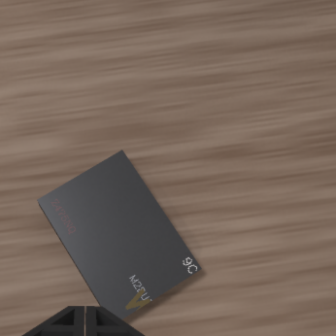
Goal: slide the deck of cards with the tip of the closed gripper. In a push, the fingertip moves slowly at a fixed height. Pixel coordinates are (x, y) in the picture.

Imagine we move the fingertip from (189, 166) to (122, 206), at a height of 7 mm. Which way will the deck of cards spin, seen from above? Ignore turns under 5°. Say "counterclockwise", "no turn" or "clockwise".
counterclockwise
